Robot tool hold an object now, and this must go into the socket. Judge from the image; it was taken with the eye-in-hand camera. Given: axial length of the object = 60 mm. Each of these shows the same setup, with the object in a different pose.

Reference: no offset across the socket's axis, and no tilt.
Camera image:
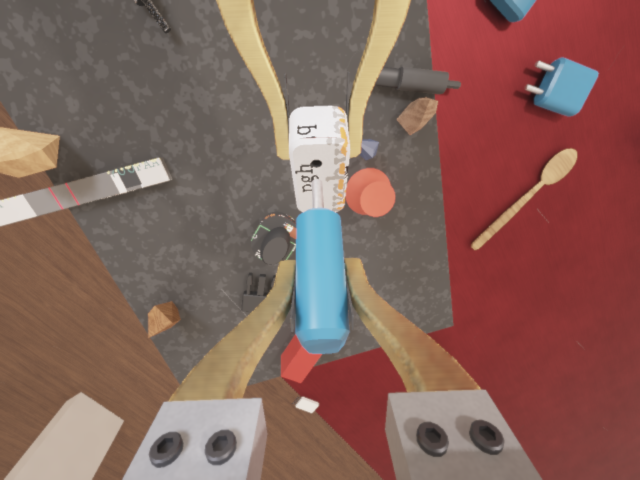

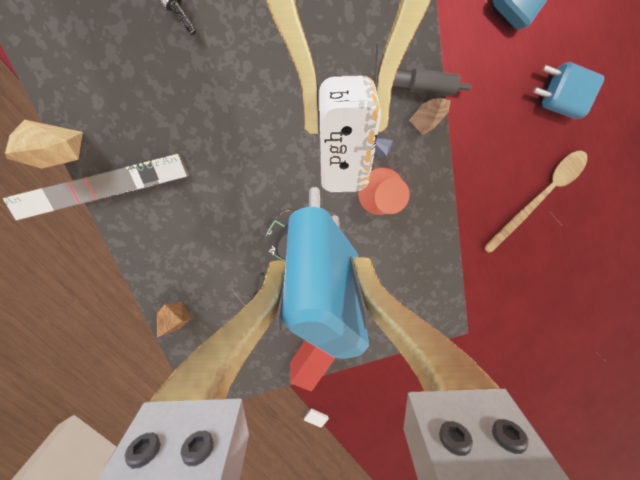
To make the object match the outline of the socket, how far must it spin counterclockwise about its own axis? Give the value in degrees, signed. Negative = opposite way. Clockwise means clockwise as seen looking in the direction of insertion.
-27
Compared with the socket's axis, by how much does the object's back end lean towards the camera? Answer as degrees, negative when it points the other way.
6
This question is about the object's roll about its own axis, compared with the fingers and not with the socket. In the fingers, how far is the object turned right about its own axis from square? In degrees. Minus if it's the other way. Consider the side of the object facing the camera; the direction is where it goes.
-27
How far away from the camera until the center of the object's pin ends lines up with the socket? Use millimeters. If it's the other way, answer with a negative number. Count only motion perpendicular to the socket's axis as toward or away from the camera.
-11.7
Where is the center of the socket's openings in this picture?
(345, 149)
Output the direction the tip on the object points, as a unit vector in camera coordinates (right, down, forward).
[-0.01, -0.78, 0.63]

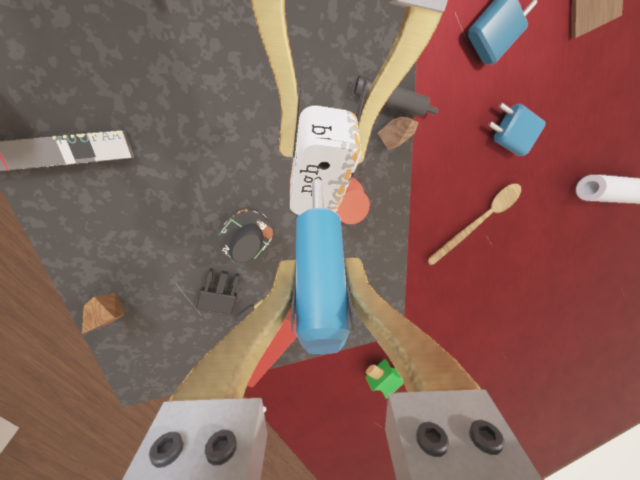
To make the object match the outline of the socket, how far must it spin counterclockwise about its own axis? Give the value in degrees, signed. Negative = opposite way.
-12
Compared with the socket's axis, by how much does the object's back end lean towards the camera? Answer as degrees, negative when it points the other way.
0
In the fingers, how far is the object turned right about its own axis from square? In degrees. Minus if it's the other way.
0
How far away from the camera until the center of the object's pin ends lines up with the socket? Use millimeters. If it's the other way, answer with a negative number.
-1.8
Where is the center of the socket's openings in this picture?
(319, 181)
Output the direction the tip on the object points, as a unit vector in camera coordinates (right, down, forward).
[-0.03, -0.88, 0.47]

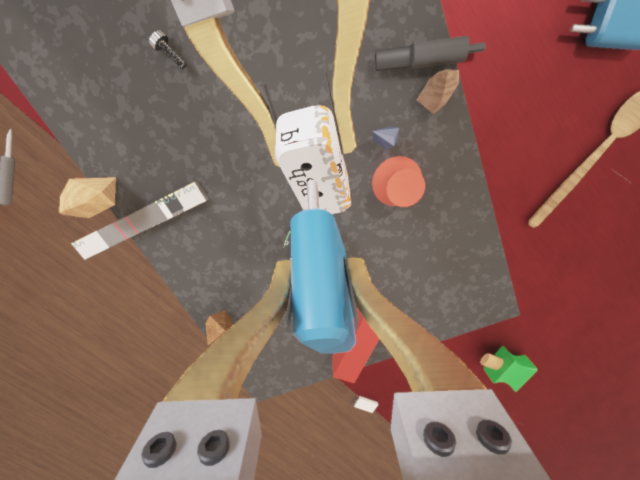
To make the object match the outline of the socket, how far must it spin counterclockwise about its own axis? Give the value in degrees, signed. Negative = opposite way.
2
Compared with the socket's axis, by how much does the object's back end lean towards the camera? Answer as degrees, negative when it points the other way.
0
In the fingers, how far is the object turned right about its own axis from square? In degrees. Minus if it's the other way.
-12
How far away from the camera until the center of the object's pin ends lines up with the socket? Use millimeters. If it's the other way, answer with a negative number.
-0.8
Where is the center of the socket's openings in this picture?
(312, 181)
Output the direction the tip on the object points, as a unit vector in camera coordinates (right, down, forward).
[-0.07, -0.88, 0.48]

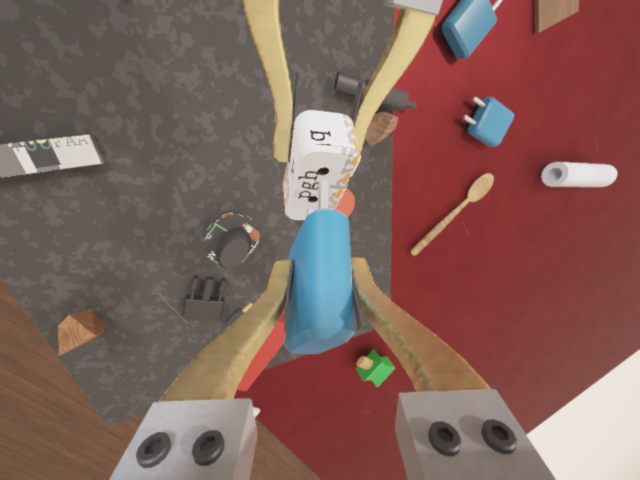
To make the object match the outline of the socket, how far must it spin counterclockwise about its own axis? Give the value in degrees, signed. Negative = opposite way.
4
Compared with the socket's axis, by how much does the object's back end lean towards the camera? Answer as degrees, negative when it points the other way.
3
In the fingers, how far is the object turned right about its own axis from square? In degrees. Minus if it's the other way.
18
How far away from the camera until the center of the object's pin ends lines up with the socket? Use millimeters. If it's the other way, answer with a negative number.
-2.5
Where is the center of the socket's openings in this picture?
(317, 186)
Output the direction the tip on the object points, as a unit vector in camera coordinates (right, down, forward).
[0.00, -0.88, 0.48]

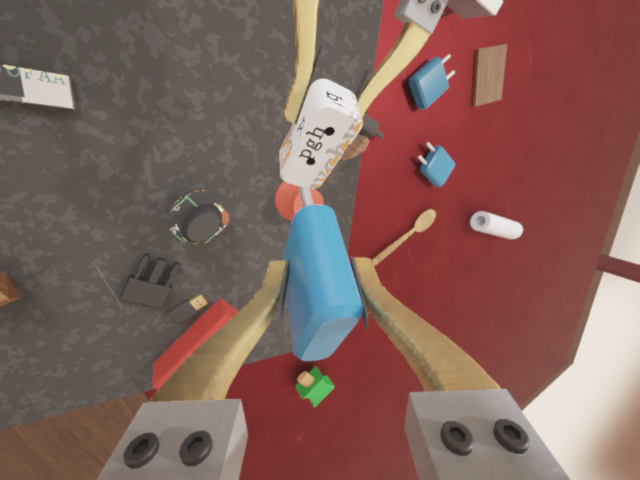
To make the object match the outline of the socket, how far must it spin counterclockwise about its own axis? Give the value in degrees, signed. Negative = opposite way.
-12
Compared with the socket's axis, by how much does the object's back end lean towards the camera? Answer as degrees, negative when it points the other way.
5
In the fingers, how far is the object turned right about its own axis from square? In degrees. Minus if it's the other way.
16
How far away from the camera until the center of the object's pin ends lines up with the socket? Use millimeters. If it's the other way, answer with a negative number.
-6.6
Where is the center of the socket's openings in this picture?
(319, 147)
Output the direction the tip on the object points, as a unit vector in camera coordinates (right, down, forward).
[-0.18, -0.77, 0.61]

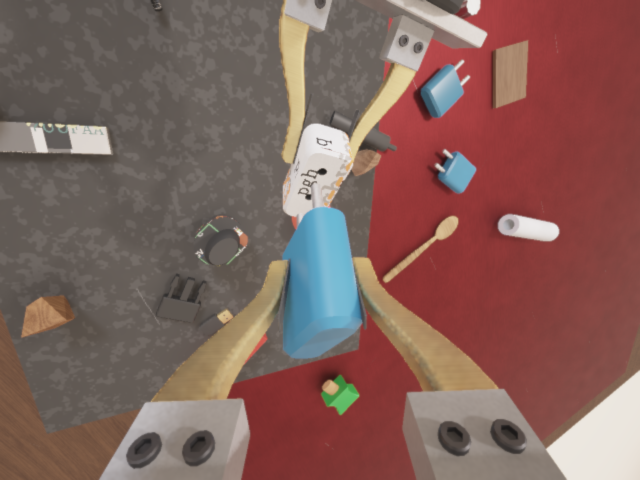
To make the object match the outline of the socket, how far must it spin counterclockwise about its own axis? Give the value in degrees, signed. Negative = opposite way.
1
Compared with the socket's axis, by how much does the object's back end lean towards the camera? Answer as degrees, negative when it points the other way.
1
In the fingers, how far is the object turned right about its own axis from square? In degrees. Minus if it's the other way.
23
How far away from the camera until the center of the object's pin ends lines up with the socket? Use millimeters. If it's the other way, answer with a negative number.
12.2
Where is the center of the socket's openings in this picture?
(315, 185)
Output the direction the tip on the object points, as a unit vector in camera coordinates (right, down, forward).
[-0.08, -0.82, 0.56]

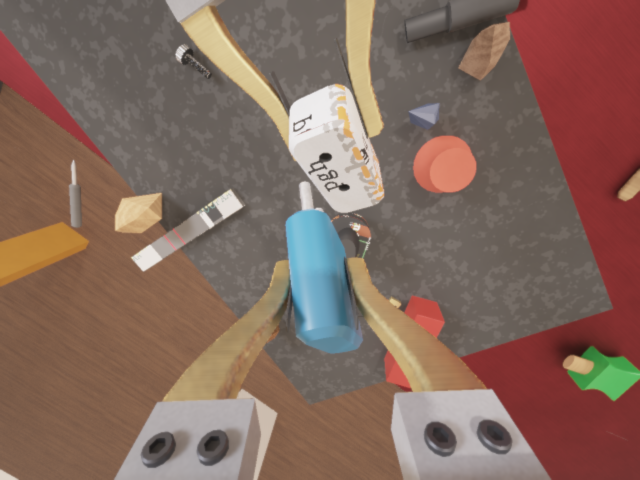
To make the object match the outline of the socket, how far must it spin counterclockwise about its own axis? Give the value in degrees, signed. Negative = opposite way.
9
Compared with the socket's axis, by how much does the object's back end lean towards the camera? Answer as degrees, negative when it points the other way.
1
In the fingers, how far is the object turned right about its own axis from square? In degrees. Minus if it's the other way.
-16
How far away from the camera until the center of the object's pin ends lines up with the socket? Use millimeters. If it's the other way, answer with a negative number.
-13.6
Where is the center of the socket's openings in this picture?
(335, 173)
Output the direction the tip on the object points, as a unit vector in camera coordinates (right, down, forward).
[-0.14, -0.86, 0.49]
